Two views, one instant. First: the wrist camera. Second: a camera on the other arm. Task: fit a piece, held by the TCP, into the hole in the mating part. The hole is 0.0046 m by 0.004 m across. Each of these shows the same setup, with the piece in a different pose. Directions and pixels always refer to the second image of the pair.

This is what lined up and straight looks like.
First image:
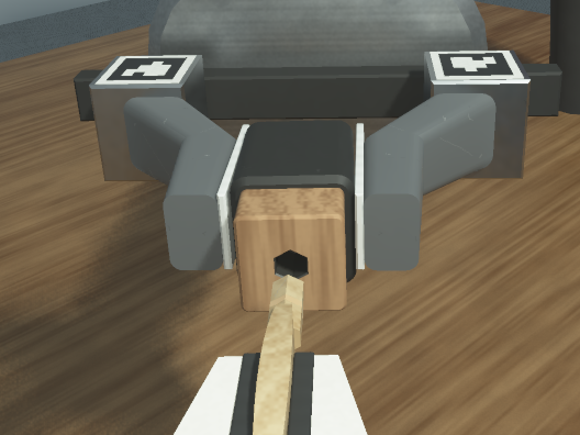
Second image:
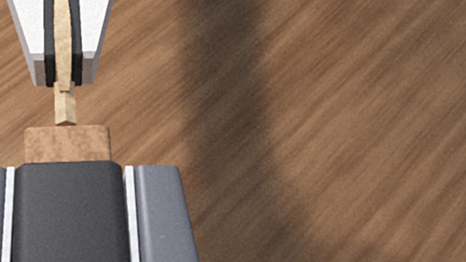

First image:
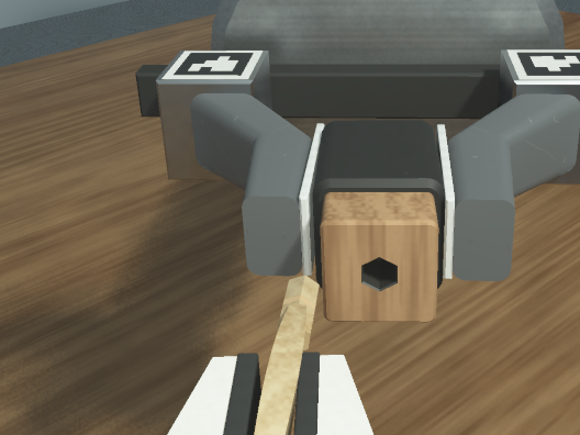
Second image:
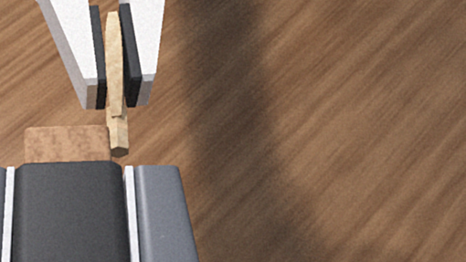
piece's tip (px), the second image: (118,152)
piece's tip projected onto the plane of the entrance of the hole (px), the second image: (118,153)
